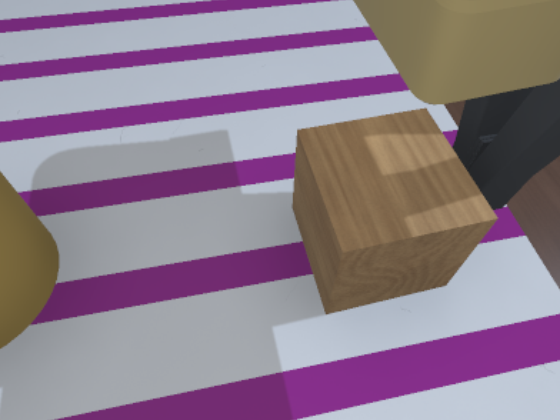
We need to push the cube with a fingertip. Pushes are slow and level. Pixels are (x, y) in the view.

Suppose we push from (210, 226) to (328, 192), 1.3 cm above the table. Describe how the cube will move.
It slides, and turns clockwise by about 20° (seen from above).
